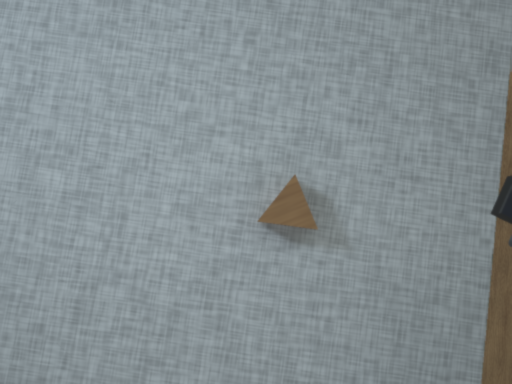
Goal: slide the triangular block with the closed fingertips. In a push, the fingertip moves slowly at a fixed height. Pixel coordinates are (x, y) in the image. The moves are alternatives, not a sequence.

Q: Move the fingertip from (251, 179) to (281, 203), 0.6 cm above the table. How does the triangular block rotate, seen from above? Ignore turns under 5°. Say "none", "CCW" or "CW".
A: none

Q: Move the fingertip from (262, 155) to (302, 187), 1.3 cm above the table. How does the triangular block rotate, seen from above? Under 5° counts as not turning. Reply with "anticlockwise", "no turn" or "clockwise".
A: clockwise

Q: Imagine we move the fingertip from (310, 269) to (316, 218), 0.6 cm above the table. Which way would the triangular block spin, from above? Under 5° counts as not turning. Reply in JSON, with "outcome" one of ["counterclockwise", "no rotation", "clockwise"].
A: {"outcome": "counterclockwise"}
